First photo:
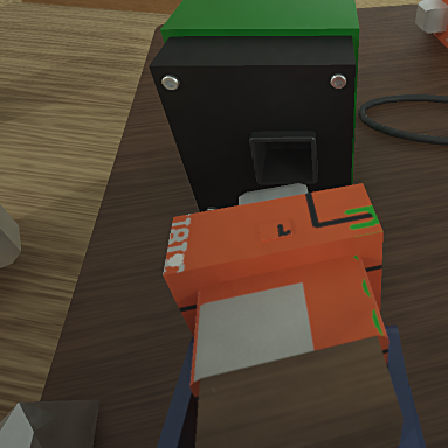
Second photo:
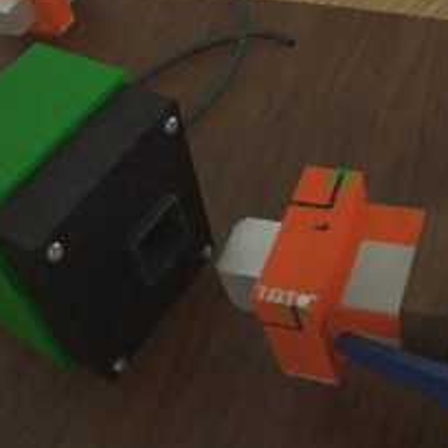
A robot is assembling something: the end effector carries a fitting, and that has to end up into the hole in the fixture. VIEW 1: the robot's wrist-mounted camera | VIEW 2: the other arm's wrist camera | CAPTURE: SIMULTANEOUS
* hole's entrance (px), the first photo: [284, 162]
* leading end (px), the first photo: [276, 206]
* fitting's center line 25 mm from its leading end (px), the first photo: [284, 272]
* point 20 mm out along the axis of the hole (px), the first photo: [280, 203]
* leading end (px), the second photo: [232, 261]
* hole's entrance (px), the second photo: [164, 242]
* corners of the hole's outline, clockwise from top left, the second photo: [175, 200], [188, 239], [152, 283], [137, 245]
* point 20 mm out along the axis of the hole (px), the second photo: [215, 265]
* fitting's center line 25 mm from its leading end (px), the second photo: [312, 275]
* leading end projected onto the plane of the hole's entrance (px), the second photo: [159, 229]
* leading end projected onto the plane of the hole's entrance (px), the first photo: [283, 149]
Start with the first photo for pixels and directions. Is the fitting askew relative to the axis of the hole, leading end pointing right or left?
left
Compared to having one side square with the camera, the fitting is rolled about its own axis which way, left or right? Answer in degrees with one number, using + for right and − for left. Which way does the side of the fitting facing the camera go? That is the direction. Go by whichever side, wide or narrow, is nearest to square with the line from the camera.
-2
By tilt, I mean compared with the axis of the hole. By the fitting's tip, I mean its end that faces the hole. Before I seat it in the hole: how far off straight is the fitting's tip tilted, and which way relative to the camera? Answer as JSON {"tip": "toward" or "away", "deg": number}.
{"tip": "away", "deg": 8}
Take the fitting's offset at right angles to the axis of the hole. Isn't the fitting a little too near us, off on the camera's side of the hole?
Yes
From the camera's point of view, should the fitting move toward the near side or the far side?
Toward the far side.
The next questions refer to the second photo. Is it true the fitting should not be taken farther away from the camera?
No
